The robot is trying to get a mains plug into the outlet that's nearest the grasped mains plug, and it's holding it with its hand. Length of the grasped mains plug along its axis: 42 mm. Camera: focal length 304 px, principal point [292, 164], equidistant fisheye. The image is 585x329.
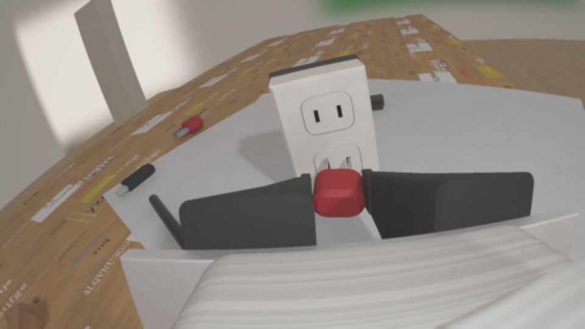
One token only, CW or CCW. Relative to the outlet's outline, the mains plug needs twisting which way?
CCW

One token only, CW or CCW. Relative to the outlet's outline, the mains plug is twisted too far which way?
CW

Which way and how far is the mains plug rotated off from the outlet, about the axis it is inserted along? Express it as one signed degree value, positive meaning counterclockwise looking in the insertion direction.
-9°

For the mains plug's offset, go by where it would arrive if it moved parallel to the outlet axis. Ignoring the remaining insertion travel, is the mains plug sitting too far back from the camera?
No.

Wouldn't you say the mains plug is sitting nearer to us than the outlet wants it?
Yes

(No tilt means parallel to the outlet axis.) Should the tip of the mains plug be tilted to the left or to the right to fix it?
The tip should be tilted to the left.
